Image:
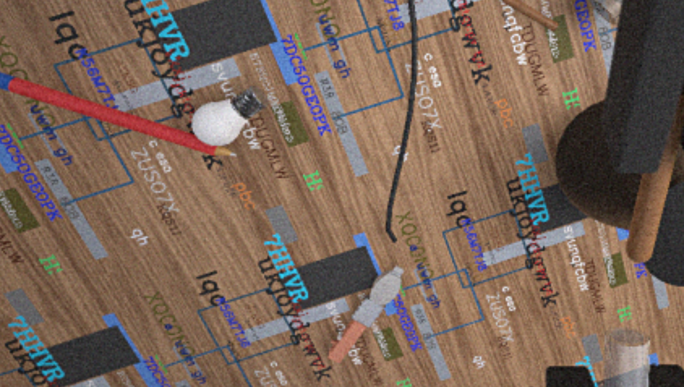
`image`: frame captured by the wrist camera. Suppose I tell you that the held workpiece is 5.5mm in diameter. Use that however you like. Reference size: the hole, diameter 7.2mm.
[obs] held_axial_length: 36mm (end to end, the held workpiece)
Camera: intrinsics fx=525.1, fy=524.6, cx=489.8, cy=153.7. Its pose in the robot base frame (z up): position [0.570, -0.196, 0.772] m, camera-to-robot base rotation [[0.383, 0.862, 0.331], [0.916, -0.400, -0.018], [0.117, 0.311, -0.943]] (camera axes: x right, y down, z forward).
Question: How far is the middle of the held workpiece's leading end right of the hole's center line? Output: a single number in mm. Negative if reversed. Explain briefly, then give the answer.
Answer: Tip at (636, 261), hole at (626, 336)
Gap along the axis ≈ 18.4 mm
Pushed straight in, it lands at (633, 343)
Its miss has a component of 7.0 px right
Scale that way ≈ 4.7 px/mm
Offset = 7.0 / 4.7 = 1.5 mm
Answer: 1.5
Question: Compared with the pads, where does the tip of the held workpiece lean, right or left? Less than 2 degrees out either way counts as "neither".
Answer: Left
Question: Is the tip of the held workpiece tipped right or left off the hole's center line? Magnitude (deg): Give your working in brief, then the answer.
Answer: Tip at (636, 261)
10 mm back along its center line: (646, 218)
If it were straight, that would be at (637, 215)
The difference has a component of 9.0 px right
At about 4.94 px/mm, that's 9.0 / 4.94 = 1.8 mm
Its rear end leans asin(1.8 / 10) = 10° that way, so its tip points left
Answer: Left, 10 degrees
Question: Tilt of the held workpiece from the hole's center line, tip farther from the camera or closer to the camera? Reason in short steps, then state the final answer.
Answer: If it were straight, the held workpiece would be seen about 73° from end-on
It's seen about 67° from end-on
Its rear end leans 73 - 67 = 6° closer to the camera, so its tip points farther from the camera
Answer: Farther
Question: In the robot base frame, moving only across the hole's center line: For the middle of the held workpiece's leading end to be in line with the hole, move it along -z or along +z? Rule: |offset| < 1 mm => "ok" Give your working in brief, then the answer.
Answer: Move right ≈ -1.5 mm, along [0.30, 0.88, 0.37]
Move farther from the camera ≈ 3.1 mm, along [0.33, 0.27, -0.90]
z: -1.5 × 0.37 + 3.1 × -0.9 = -3.3 mm
Answer: -z
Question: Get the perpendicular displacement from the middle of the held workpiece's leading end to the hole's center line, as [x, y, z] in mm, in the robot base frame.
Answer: [0.6, -0.5, -3.4]
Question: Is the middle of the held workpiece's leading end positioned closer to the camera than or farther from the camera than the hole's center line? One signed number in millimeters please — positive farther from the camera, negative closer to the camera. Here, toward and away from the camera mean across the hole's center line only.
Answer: -3.1
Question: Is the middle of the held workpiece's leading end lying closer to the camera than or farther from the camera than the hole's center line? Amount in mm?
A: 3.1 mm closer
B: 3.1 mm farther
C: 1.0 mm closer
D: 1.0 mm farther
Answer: A
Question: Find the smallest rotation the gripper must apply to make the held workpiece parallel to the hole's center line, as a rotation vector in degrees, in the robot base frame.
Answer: [-5, -8, 7]
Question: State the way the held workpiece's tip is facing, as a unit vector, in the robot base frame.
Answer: [0.85, -0.52, 0.04]
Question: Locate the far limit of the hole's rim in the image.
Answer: (627, 329)
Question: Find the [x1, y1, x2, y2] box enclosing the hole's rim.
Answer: [610, 329, 643, 343]
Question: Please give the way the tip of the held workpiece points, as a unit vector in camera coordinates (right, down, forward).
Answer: [-0.14, 0.95, 0.26]
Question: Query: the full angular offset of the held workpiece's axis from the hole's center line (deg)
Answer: 12 degrees
